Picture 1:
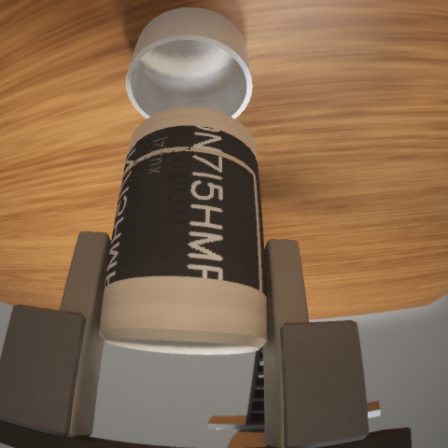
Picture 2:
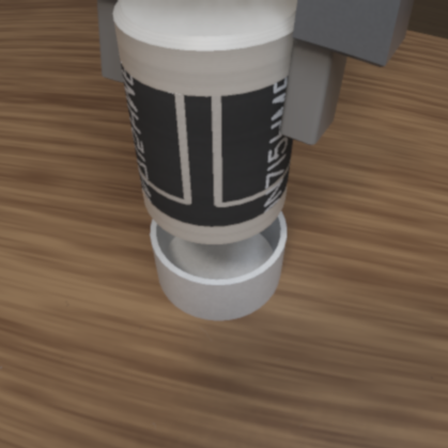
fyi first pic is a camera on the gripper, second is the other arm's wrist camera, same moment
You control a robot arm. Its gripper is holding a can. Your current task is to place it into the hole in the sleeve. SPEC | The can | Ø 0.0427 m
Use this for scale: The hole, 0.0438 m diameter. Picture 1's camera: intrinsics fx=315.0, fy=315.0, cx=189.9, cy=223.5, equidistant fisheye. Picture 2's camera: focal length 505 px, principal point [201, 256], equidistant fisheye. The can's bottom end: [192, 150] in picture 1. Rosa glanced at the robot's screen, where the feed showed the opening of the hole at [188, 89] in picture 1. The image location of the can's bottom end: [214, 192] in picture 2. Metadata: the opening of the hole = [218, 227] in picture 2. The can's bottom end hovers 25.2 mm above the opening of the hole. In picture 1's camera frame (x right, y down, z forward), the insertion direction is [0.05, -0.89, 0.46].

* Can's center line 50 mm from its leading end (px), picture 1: [185, 296]
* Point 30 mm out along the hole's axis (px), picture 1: [183, 148]
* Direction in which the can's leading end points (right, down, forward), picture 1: [0.04, -0.89, 0.46]
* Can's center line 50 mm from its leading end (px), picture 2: [211, 48]
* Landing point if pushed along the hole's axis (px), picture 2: [216, 243]
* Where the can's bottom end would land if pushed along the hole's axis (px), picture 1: [195, 102]
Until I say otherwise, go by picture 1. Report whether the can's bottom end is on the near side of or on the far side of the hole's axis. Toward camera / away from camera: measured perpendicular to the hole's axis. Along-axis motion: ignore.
Far side
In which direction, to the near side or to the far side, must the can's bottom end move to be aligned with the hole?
Near side
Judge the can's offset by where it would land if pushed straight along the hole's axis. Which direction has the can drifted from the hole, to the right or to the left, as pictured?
It has drifted to the right.
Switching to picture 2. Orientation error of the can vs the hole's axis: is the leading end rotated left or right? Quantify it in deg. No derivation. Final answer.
0°
